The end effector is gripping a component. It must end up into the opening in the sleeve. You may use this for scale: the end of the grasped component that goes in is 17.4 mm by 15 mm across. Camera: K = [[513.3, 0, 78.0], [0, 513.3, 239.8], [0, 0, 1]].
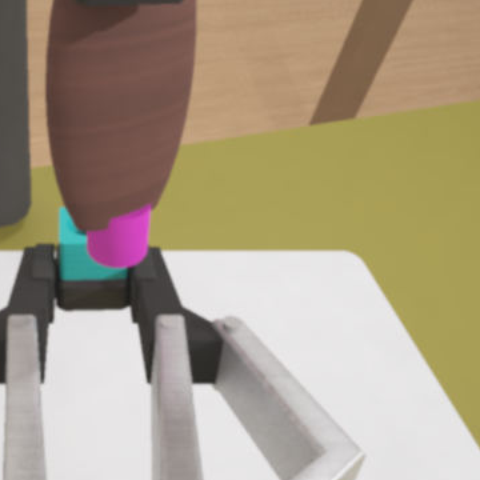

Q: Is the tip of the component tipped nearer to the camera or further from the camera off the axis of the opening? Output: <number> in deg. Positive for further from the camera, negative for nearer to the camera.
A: +8

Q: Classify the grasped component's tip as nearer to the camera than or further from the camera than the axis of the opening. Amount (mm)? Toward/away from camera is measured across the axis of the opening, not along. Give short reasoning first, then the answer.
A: Tip at (116, 249), opening at (92, 223)
Gap along the axis ≈ 7.0 mm
Pushed straight in, it lands at (115, 273)
Its miss has a component of 48.6 px nearer to the camera
Scale that way ≈ 1.75 px/mm
Offset = 48.6 / 1.75 = 27.8 mm
Final answer: 27.8 mm nearer

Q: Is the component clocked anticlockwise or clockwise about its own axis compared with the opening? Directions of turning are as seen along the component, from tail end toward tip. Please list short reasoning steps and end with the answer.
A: Across its tip, its midline runs from (93, 259) to (138, 240)
Matched to the opening, that would run from (88, 250) to (144, 249)
So it's rolled about 32° anticlockwise
Final answer: Anticlockwise
